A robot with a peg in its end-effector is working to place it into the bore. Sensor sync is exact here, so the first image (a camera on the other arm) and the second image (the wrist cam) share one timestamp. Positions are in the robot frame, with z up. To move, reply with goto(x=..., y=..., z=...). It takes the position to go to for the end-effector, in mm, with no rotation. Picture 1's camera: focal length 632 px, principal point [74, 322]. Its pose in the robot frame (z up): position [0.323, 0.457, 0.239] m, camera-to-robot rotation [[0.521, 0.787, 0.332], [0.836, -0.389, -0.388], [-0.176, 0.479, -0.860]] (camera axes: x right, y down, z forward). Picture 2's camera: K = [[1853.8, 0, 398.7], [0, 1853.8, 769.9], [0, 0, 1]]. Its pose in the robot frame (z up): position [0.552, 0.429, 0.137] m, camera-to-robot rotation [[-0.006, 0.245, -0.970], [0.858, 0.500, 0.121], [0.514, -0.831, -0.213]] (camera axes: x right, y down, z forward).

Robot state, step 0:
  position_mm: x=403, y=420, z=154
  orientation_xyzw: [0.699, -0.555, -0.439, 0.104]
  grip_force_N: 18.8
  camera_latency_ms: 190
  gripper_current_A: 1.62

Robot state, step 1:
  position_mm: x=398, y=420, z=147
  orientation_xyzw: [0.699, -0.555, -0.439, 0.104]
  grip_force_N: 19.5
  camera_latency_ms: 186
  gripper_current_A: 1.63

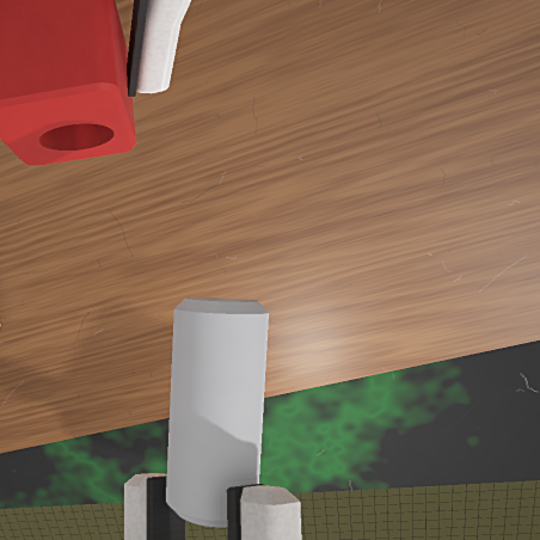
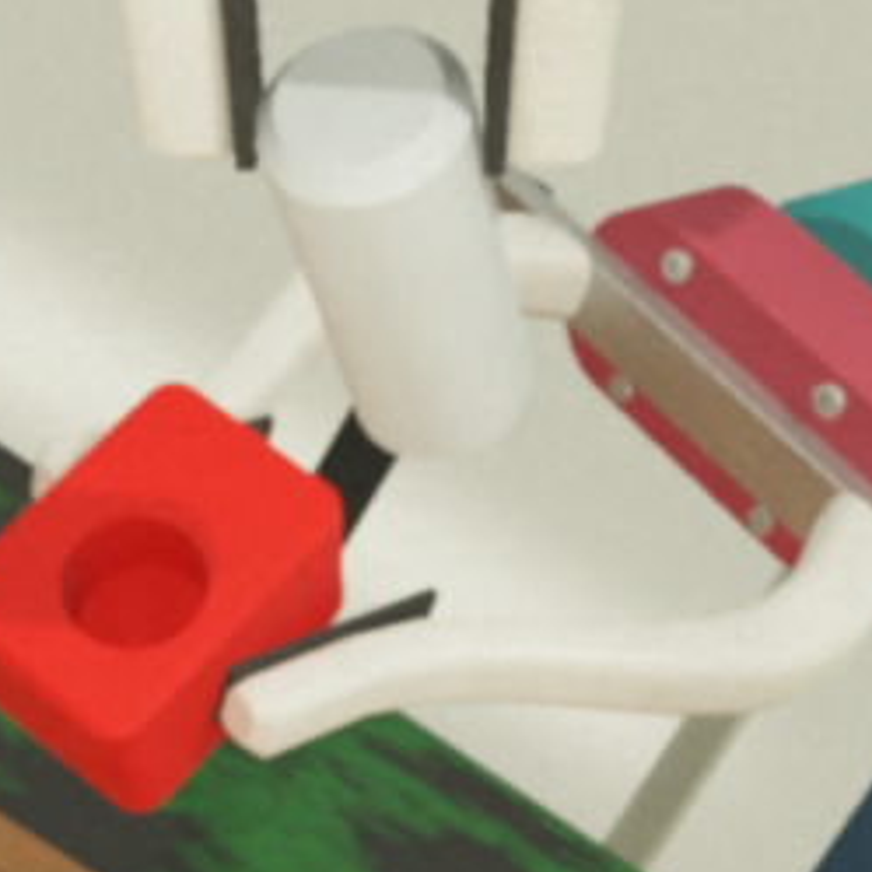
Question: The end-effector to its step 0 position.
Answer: goto(x=403, y=420, z=154)
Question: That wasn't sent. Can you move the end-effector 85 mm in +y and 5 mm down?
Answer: goto(x=398, y=505, z=142)
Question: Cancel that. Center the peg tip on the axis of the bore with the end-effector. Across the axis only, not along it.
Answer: goto(x=397, y=389, z=130)
